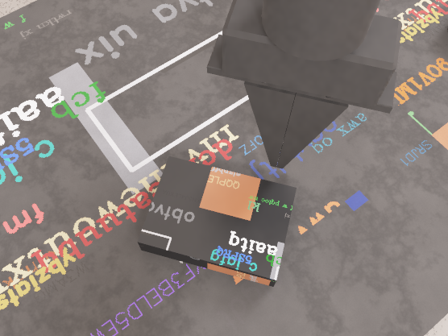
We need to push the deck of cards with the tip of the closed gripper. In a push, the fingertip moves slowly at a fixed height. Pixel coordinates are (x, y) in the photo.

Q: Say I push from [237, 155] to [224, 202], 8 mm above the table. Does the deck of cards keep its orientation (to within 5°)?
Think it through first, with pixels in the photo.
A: In the photo, it goes mostly down.
The center of mass is at [219, 218].
The push's line passes through the center of mass.
Pushing down, through the center of mass, slides it with almost no turn.
Answer: Yes.
